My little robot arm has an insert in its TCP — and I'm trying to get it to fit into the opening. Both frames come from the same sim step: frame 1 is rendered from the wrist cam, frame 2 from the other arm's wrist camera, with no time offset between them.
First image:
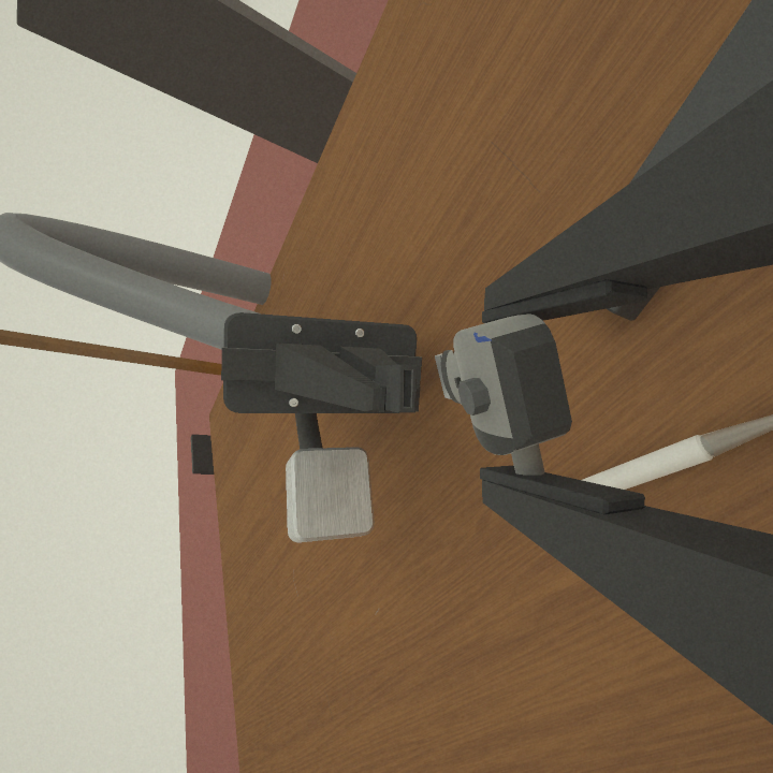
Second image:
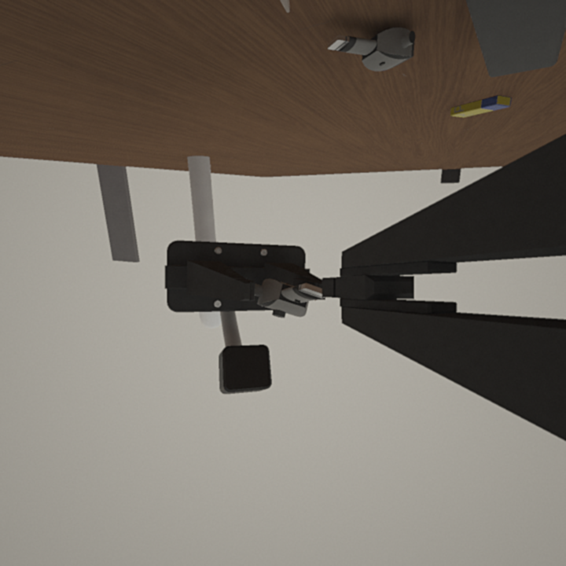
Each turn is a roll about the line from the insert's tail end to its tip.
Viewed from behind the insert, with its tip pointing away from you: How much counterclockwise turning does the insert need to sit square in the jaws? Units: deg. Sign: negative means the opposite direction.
-17.0
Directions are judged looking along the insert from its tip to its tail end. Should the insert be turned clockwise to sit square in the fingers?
No
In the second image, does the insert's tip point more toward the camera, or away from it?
Toward
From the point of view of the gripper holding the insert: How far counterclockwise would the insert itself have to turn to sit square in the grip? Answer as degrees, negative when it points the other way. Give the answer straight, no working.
-17.0
